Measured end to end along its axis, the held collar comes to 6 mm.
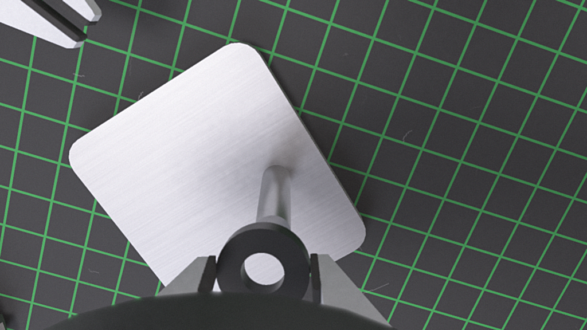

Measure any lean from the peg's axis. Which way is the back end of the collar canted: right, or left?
It's canted left.
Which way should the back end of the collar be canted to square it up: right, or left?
It should be canted right.
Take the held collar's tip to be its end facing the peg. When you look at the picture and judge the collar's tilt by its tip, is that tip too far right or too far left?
The tip is too far right.
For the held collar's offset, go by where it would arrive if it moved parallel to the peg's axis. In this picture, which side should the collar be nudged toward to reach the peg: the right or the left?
It should be nudged toward the right.
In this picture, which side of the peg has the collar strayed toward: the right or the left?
It has strayed toward the left.
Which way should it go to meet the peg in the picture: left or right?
Right
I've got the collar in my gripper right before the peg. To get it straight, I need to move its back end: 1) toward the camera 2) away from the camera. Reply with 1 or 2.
2
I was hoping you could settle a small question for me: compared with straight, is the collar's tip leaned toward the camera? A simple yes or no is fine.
No
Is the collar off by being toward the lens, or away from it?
Away from the lens, 3.3 mm.
